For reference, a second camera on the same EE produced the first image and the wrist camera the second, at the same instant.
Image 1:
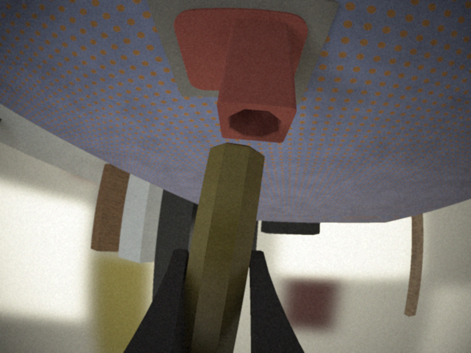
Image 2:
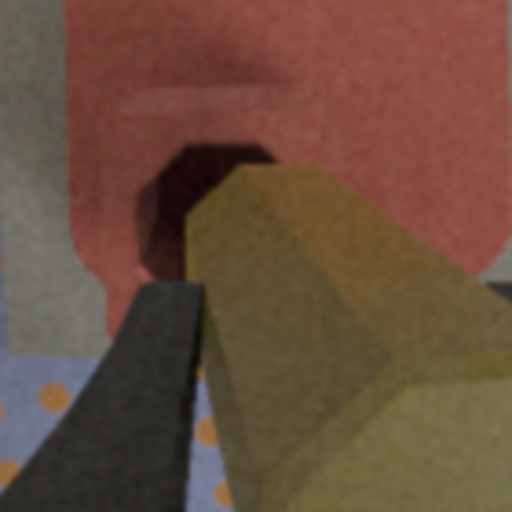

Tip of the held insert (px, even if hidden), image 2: (278,253)
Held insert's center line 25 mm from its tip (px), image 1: (227,210)
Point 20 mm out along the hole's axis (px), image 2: (224,255)
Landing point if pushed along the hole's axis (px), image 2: (274,233)
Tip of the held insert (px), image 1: (237,153)
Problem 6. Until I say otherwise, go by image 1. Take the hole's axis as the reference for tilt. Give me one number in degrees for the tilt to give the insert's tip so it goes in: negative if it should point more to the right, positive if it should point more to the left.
+4°
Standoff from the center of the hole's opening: 15.7 mm
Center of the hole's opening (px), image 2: (224,229)
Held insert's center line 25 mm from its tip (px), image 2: (304,293)
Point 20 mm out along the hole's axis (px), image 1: (252,164)
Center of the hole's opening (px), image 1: (254,124)
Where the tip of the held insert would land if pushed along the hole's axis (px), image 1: (240,123)
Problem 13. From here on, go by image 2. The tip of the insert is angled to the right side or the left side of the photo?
It is angled to the left side.
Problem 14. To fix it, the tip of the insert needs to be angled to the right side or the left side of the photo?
It needs to be angled to the right side.
